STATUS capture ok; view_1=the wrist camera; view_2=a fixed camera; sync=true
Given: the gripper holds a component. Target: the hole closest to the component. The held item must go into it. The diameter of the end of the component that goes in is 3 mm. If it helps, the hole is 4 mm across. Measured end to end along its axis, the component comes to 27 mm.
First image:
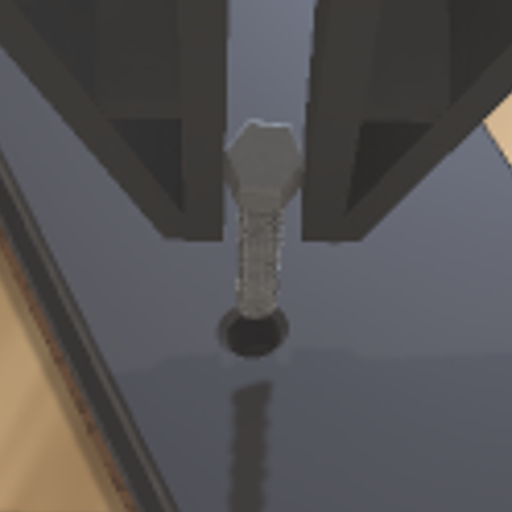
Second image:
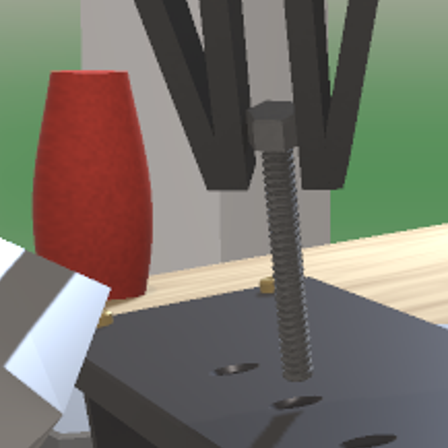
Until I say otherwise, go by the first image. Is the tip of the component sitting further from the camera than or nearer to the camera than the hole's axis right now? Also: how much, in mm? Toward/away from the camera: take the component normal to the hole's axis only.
further, 0.8 mm
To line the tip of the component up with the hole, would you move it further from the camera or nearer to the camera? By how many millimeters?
nearer, 0.8 mm
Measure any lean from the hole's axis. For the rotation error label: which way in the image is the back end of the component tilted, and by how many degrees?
Right, 4°
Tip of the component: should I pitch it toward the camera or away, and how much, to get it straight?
Toward, 19°
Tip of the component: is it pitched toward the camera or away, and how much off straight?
Away, 19°
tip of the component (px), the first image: [256, 300]
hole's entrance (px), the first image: [252, 330]
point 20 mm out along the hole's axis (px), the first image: [220, 149]
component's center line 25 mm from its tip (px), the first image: [264, 171]
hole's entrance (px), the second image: [295, 402]
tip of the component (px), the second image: [297, 375]
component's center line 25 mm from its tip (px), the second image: [275, 134]
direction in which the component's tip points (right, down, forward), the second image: [0.01, 0.86, 0.51]
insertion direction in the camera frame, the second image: [0.13, 0.97, 0.21]
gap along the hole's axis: 2.4 mm
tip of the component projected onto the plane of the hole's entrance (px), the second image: [302, 400]
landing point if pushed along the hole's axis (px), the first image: [259, 320]
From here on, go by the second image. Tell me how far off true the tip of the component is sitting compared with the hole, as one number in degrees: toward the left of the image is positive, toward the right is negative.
4°
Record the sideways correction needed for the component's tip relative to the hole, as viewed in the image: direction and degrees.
Right, 4°
